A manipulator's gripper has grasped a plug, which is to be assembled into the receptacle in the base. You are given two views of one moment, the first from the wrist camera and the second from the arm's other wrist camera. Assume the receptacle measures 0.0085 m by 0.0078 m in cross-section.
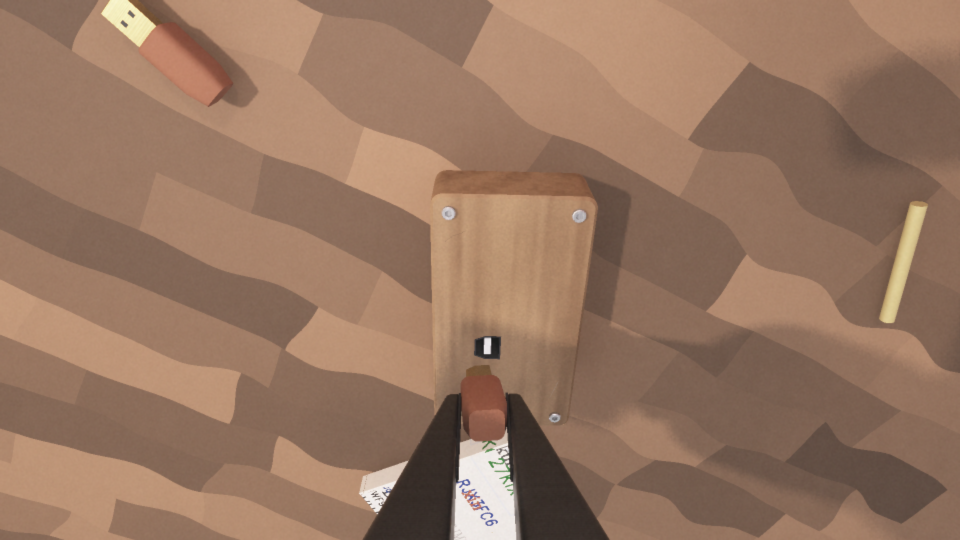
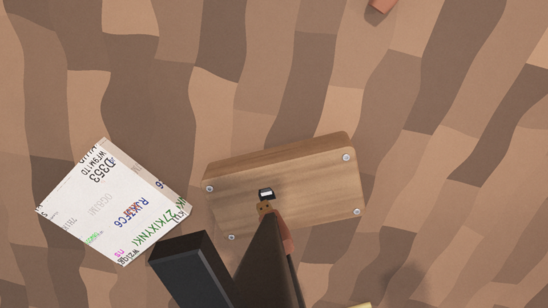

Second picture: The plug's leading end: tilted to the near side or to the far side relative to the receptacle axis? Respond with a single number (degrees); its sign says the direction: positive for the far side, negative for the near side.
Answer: 3.1
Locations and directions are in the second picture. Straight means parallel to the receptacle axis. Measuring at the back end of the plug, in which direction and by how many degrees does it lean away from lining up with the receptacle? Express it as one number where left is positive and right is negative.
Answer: -19.3°
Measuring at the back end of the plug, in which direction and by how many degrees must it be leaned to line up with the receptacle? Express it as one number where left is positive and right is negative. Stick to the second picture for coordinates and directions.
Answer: +19.3°
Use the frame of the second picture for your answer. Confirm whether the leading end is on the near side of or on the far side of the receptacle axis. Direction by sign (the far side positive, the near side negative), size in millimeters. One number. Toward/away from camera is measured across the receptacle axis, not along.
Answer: -3.0
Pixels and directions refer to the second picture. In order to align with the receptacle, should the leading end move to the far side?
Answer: yes
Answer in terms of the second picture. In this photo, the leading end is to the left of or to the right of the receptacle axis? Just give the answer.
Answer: left
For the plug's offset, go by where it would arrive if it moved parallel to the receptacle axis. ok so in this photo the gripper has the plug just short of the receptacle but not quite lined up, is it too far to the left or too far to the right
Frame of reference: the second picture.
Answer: too far to the left
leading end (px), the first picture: (477, 377)
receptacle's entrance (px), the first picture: (487, 347)
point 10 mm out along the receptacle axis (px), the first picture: (487, 366)
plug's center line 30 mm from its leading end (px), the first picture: (485, 419)
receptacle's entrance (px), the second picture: (266, 194)
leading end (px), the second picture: (263, 206)
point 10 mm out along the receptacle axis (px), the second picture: (265, 205)
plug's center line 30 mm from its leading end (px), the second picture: (282, 243)
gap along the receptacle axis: 15.1 mm
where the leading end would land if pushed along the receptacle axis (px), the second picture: (264, 190)
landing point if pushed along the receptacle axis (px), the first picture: (477, 347)
